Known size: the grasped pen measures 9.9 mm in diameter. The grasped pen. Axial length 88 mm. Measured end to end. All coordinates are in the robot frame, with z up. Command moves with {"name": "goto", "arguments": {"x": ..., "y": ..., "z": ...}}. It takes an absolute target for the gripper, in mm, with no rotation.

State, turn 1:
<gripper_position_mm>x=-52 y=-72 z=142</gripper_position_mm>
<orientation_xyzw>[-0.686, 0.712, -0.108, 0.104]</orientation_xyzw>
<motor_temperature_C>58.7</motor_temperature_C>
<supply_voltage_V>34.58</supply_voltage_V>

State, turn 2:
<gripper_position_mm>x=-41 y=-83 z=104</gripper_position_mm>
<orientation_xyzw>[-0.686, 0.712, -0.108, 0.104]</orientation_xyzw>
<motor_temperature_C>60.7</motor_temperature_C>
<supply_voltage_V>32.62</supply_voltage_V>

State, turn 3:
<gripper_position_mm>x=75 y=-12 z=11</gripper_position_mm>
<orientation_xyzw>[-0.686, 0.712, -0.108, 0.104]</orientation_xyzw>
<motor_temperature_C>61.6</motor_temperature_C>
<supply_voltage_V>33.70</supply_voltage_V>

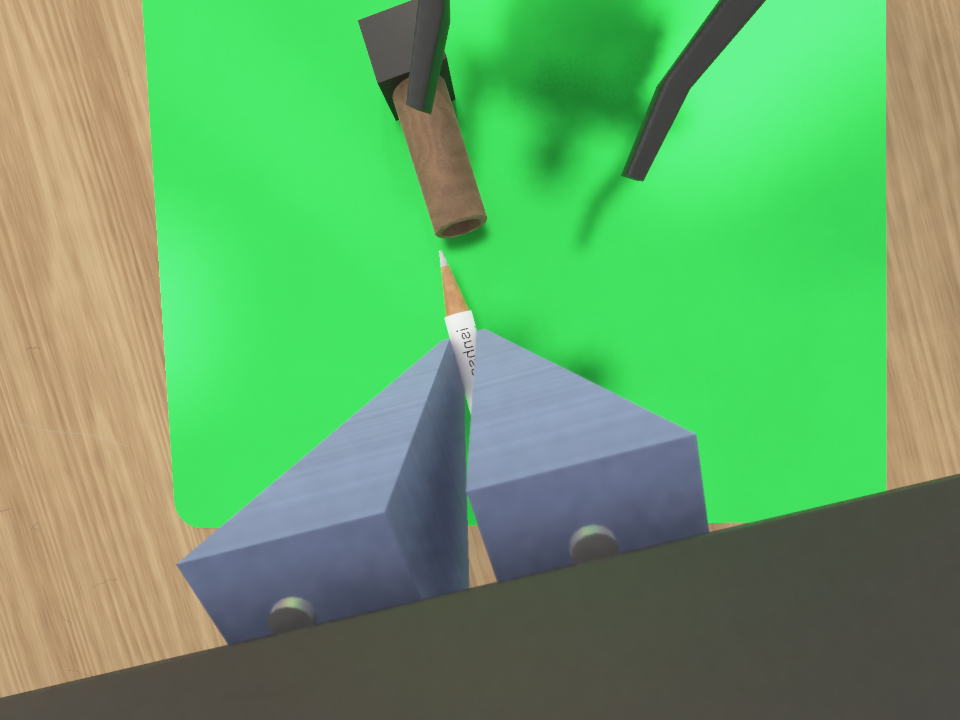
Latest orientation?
[-0.686, 0.712, -0.108, 0.104]
